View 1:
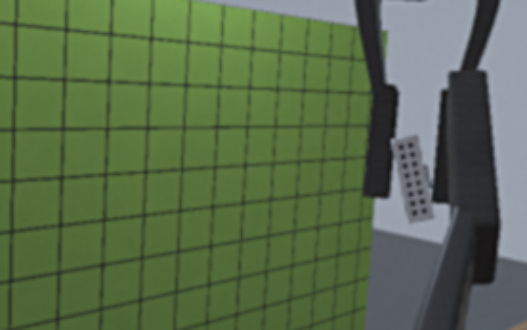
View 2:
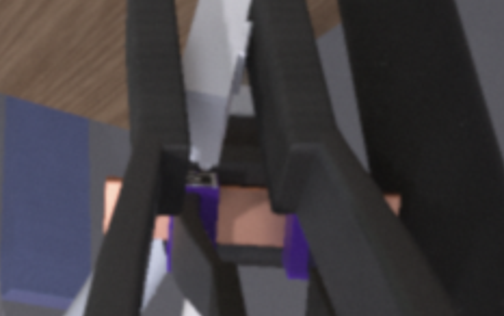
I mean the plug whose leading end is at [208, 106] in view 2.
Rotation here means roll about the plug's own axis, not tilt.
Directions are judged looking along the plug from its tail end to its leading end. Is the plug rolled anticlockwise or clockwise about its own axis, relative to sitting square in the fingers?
clockwise

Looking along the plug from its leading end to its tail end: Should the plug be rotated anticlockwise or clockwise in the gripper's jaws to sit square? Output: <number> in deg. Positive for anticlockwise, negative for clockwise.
-17

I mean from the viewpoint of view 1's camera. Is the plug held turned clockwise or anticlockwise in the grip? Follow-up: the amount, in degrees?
anticlockwise, 17°

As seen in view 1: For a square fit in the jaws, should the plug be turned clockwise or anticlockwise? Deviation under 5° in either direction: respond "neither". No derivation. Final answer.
clockwise
